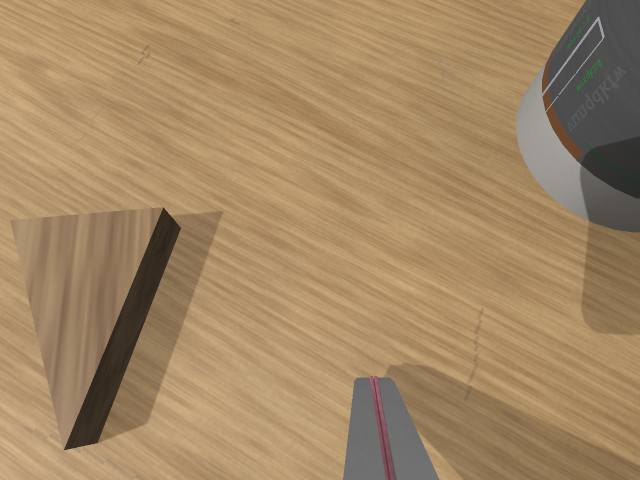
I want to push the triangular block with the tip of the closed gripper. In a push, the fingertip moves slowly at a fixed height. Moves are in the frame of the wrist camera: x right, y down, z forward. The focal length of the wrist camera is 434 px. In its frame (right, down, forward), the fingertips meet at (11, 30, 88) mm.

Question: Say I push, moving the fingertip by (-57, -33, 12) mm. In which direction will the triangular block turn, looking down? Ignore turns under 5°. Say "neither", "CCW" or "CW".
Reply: CCW
